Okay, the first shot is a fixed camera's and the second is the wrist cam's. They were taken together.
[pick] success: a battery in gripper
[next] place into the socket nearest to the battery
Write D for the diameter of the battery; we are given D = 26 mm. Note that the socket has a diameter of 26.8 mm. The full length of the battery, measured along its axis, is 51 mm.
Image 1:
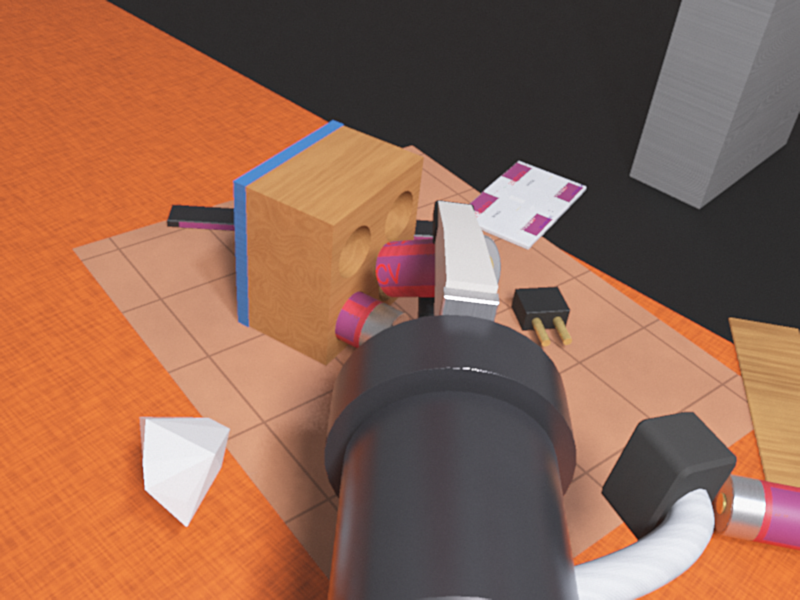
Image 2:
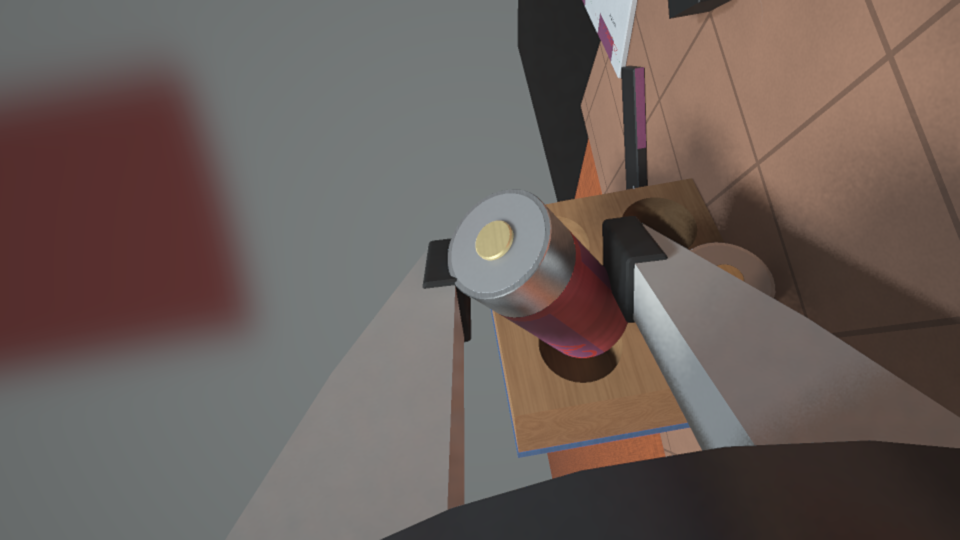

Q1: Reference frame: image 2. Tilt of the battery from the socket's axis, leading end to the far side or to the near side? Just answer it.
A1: far side
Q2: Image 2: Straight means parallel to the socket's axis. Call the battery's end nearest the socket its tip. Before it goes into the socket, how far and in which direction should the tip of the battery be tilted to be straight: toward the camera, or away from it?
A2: 13° toward the camera
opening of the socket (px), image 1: (355, 251)
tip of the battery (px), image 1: (393, 269)
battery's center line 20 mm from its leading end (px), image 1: (428, 267)
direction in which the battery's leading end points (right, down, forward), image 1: [-0.79, 0.01, 0.62]
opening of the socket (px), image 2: (579, 342)
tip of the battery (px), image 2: (585, 313)
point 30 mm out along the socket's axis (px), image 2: (587, 298)
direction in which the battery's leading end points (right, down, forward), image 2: [0.55, 0.38, 0.75]
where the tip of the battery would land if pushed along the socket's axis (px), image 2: (580, 343)
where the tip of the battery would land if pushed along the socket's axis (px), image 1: (354, 252)
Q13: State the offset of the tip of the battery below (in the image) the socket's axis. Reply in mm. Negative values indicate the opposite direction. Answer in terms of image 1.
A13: 0
